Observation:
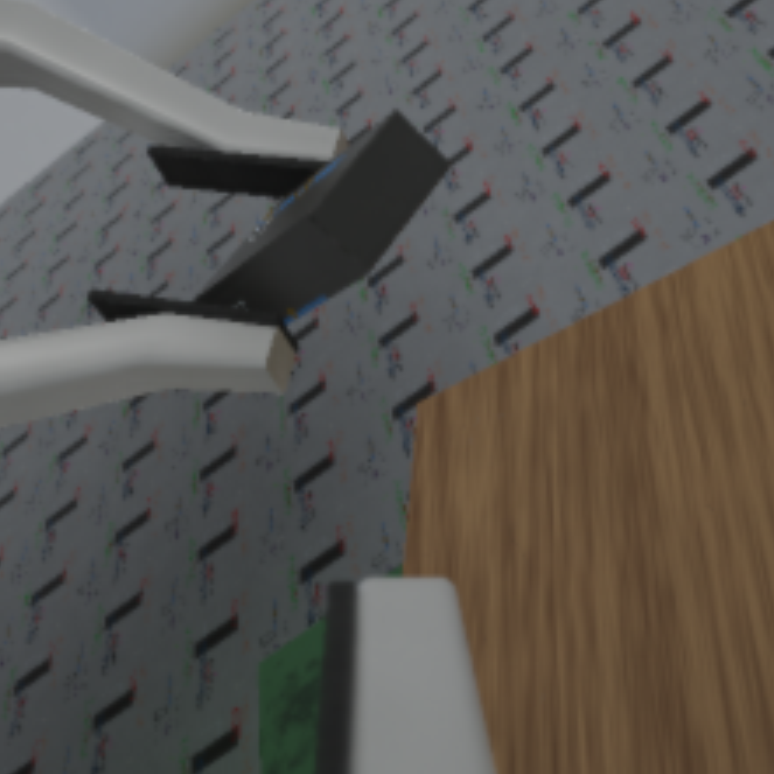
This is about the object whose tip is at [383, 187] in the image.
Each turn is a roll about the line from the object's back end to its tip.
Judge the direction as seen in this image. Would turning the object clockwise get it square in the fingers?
No
